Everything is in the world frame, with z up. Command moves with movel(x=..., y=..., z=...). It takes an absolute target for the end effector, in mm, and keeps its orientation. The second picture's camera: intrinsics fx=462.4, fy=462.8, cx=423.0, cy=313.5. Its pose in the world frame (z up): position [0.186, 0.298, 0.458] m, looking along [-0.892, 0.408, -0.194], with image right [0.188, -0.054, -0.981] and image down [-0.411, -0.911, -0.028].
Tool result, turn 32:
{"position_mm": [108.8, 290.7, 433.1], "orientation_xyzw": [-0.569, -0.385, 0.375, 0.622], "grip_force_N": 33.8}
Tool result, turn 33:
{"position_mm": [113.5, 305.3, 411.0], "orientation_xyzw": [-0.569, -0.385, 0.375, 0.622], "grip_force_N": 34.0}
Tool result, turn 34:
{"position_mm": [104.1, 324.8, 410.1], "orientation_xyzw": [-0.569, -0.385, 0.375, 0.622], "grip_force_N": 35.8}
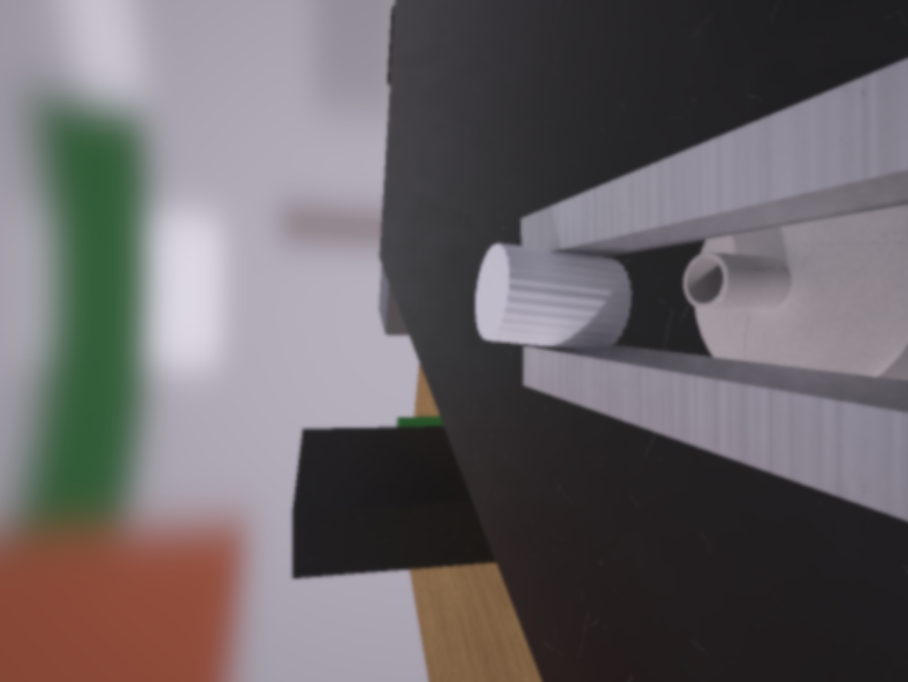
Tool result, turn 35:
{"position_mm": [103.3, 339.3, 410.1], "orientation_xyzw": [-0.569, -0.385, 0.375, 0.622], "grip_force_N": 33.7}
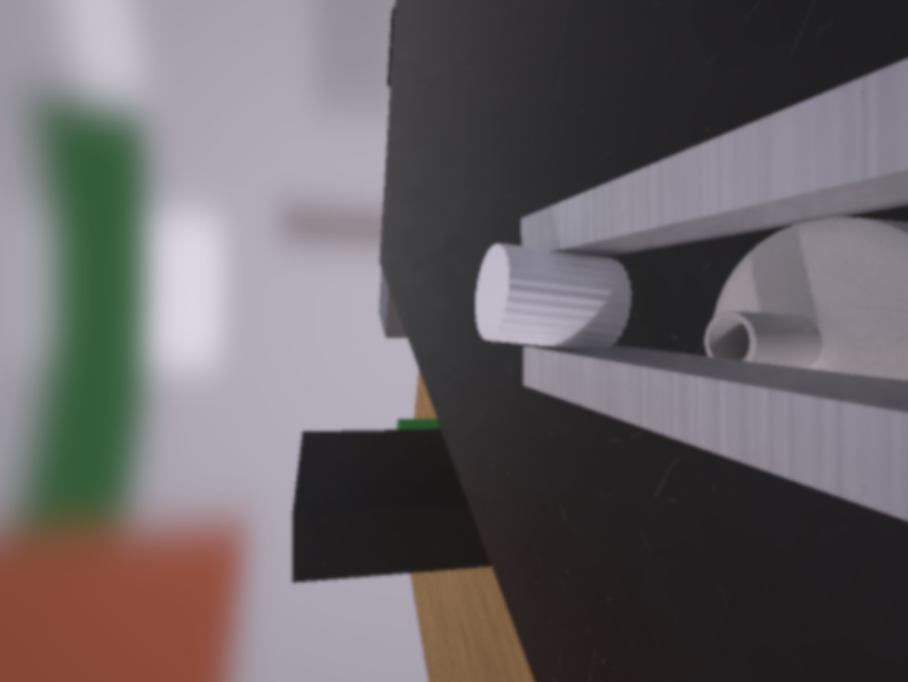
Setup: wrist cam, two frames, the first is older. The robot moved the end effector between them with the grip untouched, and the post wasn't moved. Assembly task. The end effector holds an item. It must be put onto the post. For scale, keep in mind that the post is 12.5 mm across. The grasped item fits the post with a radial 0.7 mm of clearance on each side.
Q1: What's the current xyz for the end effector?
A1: [103.3, 339.3, 410.1]
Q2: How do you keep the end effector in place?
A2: movel(x=103.3, y=339.3, z=410.1)
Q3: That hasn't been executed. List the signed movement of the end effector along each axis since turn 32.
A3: [-5.5, 48.6, -23.0]
